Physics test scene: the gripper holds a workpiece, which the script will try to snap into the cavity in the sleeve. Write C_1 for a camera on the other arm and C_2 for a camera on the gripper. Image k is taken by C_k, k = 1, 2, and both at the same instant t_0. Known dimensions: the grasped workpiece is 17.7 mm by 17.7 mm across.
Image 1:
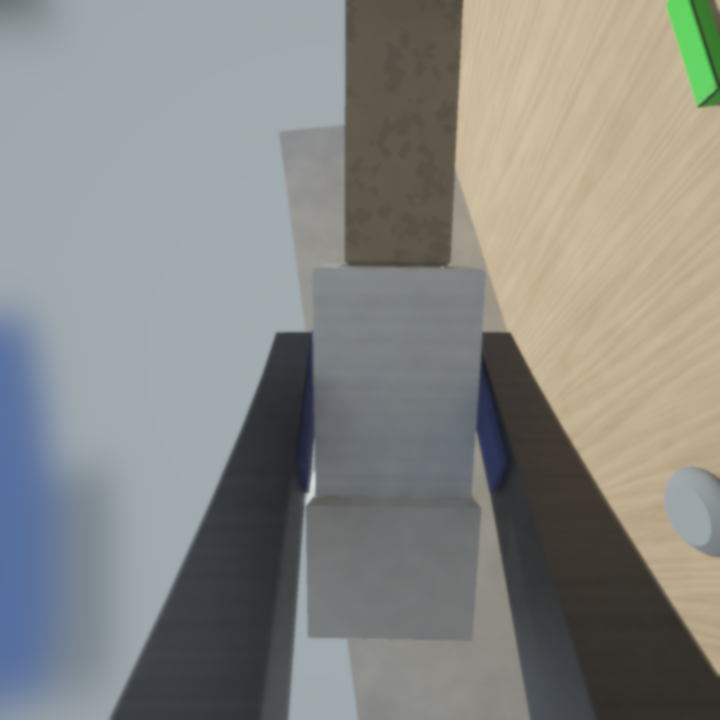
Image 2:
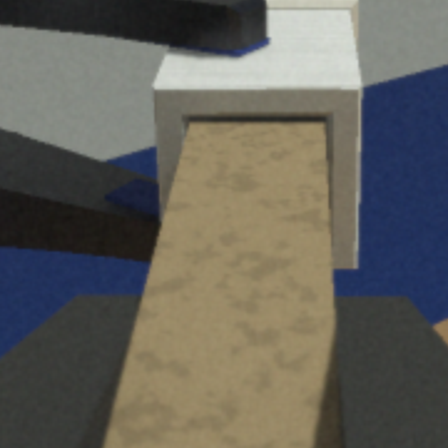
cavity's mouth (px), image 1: (394, 265)
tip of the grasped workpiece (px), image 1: (394, 265)
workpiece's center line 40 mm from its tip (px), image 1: (400, 20)
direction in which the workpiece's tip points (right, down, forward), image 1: [-0.01, 0.98, 0.22]
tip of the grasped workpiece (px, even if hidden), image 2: (258, 182)
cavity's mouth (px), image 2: (258, 181)
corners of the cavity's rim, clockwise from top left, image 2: (187, 118), (327, 117), (326, 242), (193, 242)
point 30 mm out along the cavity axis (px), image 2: (247, 294)
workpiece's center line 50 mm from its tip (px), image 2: (238, 403)
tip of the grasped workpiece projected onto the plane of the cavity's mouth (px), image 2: (258, 181)
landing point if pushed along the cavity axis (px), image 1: (394, 265)
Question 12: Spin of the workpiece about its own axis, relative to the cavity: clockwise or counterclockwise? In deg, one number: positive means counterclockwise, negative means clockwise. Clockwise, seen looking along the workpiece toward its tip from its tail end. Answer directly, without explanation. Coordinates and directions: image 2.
0.0
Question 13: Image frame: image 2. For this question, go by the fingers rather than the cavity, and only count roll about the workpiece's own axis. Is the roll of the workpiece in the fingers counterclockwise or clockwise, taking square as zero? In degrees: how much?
0.0°
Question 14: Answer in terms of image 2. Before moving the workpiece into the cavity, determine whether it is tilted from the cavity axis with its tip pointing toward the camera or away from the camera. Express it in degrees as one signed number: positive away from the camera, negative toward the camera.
0.0
